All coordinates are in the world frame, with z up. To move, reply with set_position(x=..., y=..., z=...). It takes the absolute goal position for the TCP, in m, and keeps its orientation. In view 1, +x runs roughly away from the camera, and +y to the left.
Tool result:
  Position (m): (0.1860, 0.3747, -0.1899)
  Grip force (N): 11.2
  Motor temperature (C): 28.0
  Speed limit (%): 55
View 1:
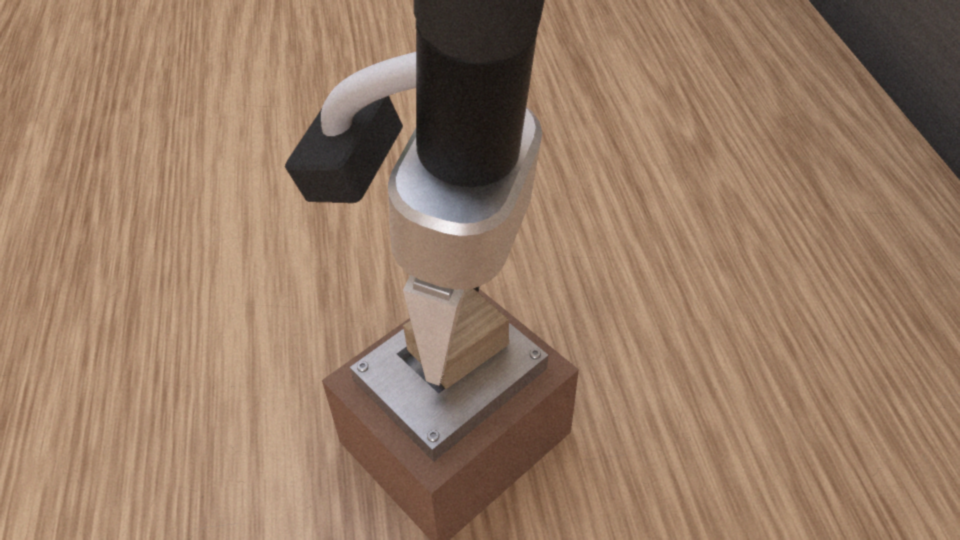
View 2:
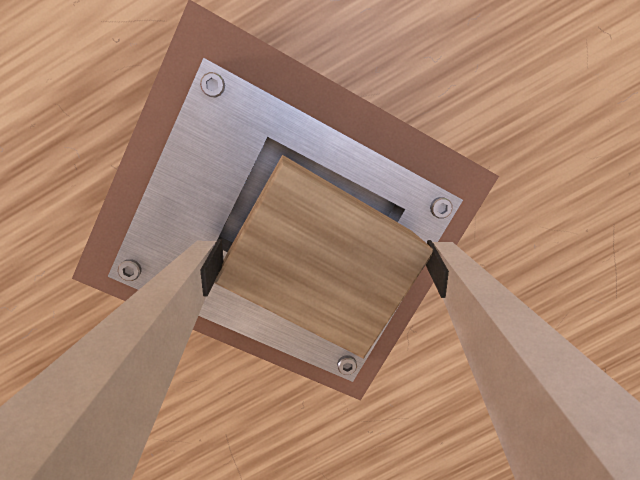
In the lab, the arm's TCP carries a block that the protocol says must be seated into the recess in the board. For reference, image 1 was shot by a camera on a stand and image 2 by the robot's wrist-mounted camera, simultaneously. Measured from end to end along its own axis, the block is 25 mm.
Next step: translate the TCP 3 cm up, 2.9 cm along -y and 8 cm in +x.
set_position(x=0.2660, y=0.3457, z=-0.1599)
